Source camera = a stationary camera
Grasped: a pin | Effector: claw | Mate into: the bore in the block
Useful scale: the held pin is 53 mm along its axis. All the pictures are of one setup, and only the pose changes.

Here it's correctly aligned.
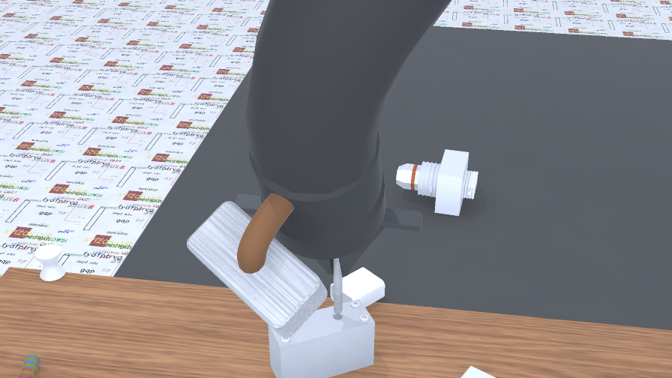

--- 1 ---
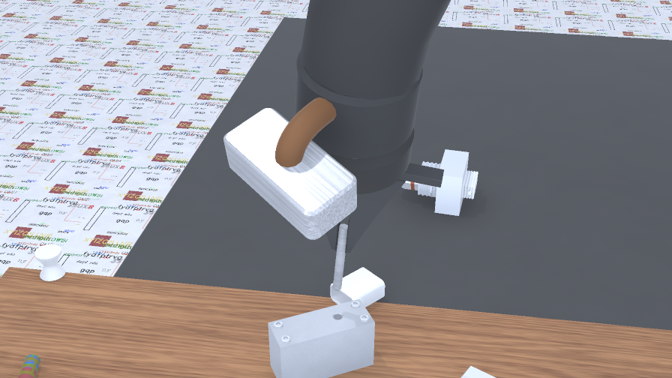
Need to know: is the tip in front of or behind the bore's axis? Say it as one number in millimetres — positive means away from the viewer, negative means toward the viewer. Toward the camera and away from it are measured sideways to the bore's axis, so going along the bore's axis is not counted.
6
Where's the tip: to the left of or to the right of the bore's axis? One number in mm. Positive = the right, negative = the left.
-1
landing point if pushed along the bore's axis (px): (336, 310)

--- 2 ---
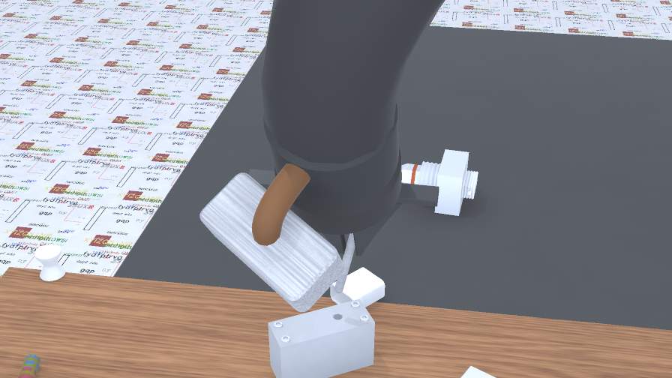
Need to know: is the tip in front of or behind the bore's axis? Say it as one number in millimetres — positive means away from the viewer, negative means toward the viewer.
0
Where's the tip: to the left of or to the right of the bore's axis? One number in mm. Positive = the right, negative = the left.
0
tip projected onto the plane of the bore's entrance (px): (337, 316)

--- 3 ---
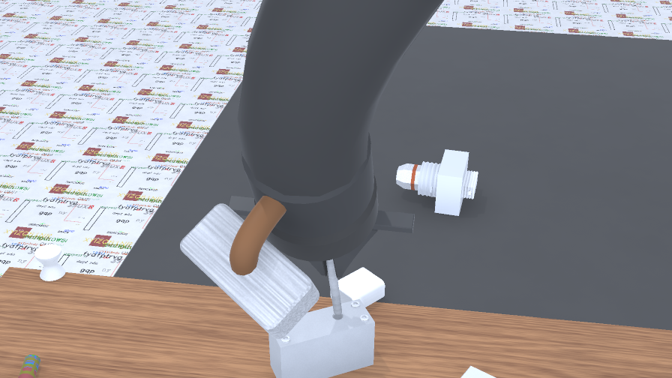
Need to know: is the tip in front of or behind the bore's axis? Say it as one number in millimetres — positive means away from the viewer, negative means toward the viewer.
2
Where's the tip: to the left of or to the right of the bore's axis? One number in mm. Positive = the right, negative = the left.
0
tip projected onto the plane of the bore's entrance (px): (338, 314)

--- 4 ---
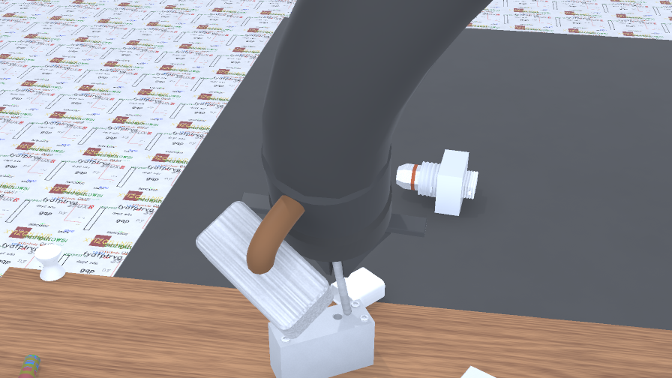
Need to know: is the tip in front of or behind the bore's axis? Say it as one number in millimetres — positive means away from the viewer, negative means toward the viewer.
2
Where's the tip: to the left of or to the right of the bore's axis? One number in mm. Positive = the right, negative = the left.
7
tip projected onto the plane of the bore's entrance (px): (348, 314)
